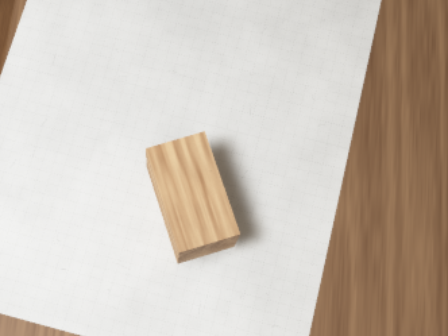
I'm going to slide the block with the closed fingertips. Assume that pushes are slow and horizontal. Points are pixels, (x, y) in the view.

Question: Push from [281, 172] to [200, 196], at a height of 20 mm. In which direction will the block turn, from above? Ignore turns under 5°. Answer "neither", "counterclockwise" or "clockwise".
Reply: neither
